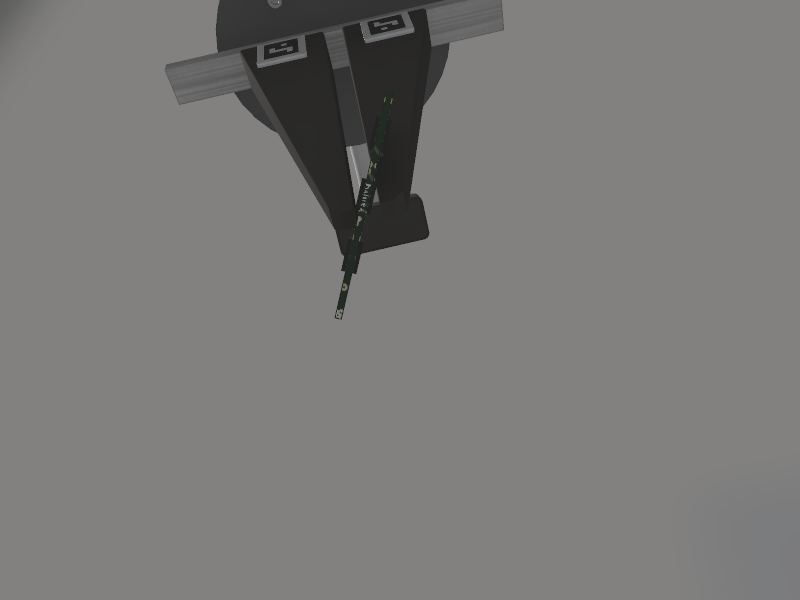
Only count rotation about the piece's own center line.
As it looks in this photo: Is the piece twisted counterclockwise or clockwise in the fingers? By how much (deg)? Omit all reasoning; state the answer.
clockwise, 26°
